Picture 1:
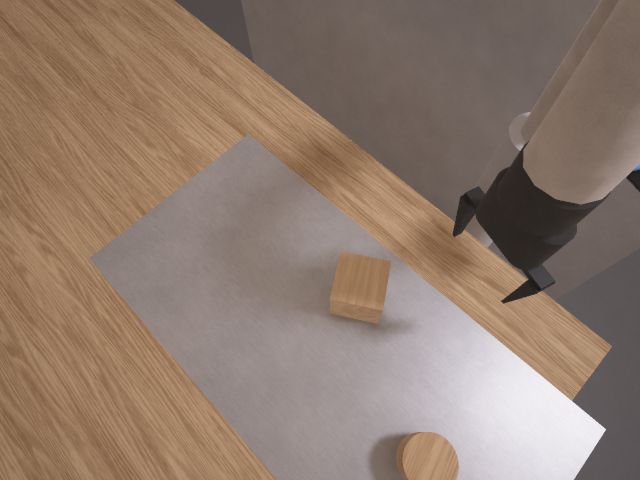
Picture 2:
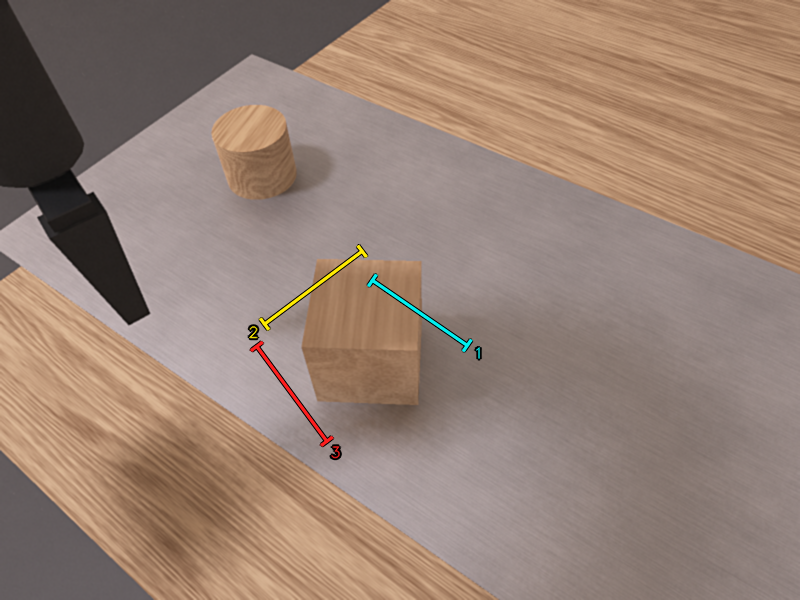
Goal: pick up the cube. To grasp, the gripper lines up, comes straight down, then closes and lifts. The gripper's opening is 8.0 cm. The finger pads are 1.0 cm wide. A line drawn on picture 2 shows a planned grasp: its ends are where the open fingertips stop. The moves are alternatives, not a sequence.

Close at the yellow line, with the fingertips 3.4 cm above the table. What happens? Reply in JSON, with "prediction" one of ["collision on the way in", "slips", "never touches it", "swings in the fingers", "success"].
{"prediction": "slips"}

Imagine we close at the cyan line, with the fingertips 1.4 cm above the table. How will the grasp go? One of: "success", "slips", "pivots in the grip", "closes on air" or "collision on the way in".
slips
